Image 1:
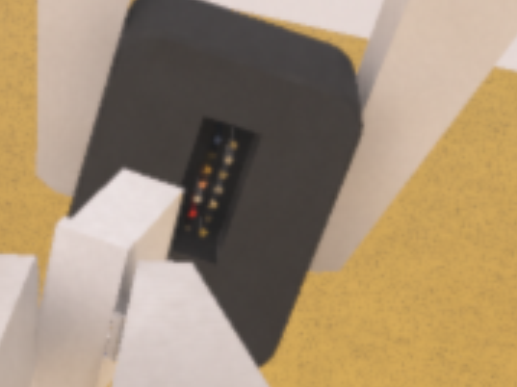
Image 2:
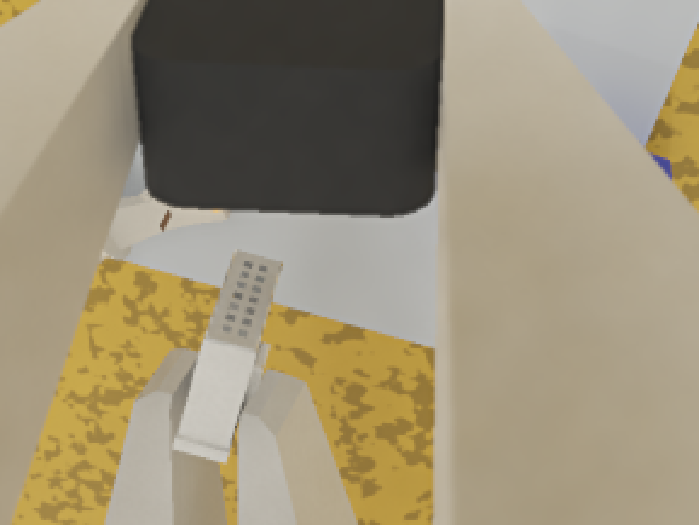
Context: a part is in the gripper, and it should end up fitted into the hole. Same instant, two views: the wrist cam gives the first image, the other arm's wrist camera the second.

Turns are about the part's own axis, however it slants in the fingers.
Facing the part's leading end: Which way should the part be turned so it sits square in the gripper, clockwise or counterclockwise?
Clockwise
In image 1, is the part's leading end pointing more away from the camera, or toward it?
Away
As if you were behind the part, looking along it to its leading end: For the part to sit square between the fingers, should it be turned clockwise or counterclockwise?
Counterclockwise
